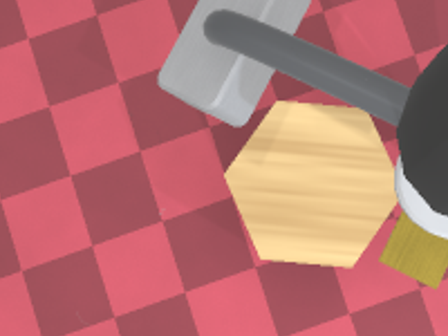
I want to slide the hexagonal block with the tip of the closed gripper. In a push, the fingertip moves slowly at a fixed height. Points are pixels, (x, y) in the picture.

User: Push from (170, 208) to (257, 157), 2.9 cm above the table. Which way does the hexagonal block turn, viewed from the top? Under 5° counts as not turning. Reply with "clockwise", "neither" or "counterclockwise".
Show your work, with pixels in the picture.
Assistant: In the picture, it goes mostly right.
The center of mass is at (316, 184).
The push's line passes above the center of mass.
Pushing right, above the center of mass, turns it clockwise.
Answer: clockwise
